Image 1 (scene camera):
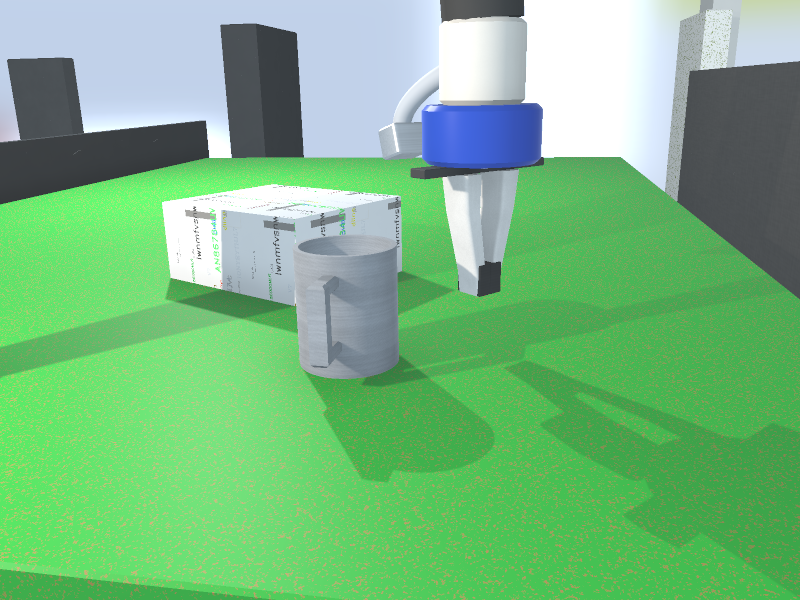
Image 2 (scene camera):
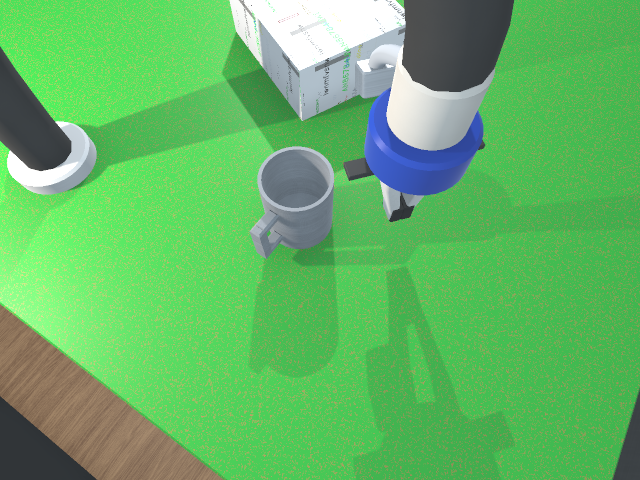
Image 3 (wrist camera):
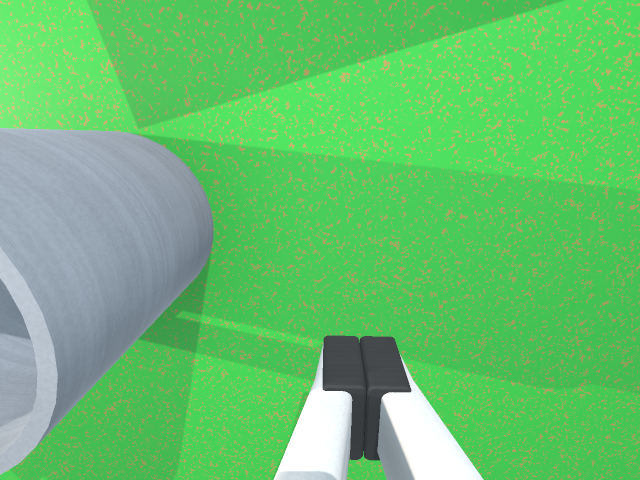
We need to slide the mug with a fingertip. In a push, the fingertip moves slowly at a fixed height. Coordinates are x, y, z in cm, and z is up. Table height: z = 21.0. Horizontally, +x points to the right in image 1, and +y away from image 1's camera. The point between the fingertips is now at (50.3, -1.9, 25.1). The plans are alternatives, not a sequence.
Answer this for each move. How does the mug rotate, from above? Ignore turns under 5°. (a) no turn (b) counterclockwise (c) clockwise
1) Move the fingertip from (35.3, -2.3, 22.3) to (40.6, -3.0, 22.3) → c
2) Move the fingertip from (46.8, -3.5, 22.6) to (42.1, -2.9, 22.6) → b
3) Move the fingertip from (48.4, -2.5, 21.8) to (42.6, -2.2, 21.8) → b
